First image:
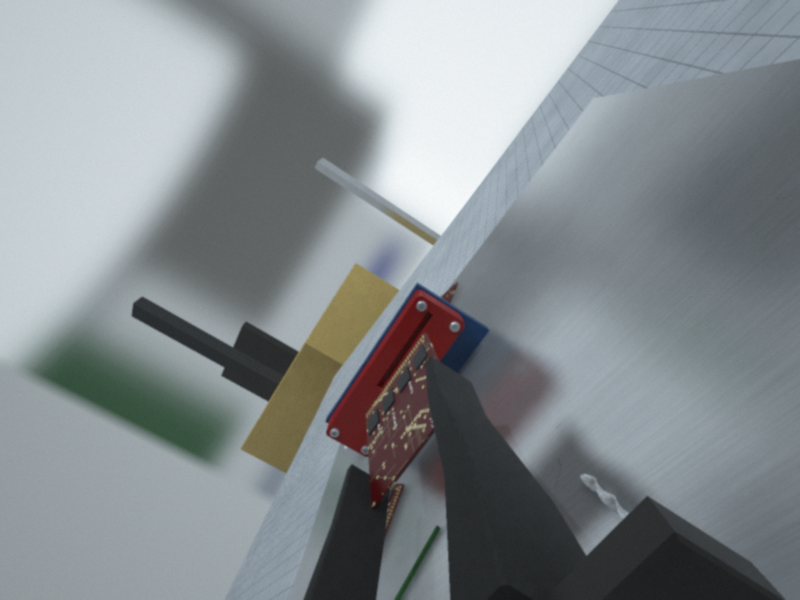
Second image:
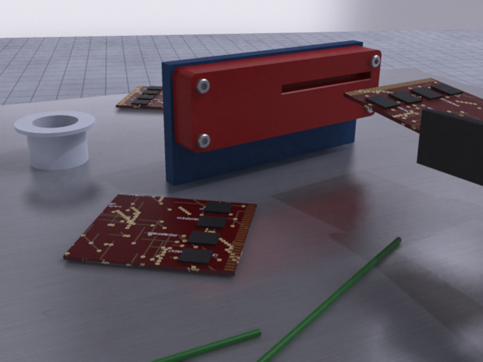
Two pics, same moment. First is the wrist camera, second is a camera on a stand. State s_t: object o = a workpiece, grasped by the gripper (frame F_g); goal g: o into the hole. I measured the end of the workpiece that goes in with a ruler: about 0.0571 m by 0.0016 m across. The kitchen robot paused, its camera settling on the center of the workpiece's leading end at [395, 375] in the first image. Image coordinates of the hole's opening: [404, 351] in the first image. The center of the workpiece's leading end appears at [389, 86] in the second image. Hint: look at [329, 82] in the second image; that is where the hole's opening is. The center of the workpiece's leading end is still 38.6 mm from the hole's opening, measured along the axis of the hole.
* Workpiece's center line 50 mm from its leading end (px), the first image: [408, 436]
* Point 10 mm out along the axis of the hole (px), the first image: [404, 358]
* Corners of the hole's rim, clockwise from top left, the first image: [427, 312], [433, 315], [381, 388], [376, 385]
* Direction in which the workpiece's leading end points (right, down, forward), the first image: [-0.12, -0.33, 0.94]
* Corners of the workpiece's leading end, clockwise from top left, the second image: [344, 92], [429, 77], [428, 81], [344, 95]
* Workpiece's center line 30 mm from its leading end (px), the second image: [443, 110]
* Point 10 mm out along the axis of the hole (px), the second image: [343, 85]
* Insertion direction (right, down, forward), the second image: [-0.58, -0.32, 0.75]
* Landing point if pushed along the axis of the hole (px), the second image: [329, 71]
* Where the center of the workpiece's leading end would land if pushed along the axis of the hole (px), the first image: [396, 347]
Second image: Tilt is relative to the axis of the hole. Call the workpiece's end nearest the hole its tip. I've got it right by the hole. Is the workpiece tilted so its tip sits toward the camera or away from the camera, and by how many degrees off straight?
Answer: Tip toward the camera, 3.0°
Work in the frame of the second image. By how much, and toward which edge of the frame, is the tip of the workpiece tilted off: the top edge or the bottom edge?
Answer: 7.5° toward the top edge
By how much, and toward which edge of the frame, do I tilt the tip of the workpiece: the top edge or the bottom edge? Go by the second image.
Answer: 7.5° toward the bottom edge
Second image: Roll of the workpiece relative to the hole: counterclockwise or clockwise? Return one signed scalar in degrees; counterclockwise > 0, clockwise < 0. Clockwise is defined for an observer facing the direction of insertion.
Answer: -0.6
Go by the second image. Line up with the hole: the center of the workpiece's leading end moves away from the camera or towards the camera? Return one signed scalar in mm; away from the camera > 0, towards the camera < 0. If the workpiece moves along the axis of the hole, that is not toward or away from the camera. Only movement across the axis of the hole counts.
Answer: 1.9
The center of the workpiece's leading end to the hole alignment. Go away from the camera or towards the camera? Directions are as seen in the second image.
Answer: Away
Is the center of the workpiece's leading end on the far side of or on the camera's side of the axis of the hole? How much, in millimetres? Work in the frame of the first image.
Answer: Camera's side, 2.7 mm
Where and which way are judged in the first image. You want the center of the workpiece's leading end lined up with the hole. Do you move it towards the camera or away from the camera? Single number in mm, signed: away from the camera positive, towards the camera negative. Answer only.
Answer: 2.7
